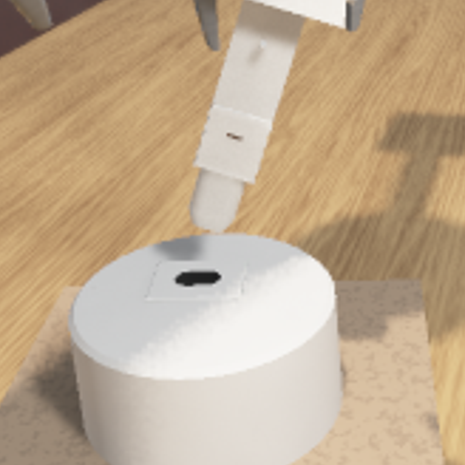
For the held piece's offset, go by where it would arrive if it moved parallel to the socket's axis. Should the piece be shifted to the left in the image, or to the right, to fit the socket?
It should be shifted to the left.
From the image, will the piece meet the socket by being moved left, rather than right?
Yes
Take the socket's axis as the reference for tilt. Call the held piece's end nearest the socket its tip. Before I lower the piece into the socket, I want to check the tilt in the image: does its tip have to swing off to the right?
Yes
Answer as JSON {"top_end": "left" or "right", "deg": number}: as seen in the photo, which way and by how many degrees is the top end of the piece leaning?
{"top_end": "right", "deg": 21}
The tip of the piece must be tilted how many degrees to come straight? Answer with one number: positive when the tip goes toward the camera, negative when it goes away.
+3°
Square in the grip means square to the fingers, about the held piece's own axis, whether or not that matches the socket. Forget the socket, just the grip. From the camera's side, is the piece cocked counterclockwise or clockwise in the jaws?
clockwise
